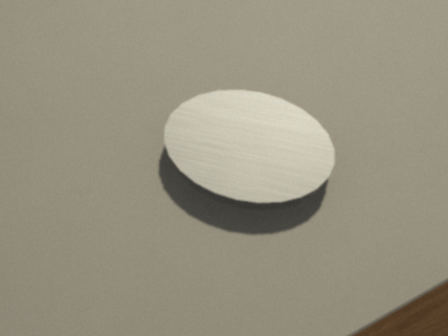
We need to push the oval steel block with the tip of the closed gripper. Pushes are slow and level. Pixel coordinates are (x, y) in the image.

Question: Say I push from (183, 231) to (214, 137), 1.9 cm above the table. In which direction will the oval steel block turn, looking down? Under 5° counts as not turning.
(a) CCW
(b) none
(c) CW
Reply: c

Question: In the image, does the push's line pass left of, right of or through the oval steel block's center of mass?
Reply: Left of it

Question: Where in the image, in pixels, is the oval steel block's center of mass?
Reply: (248, 150)
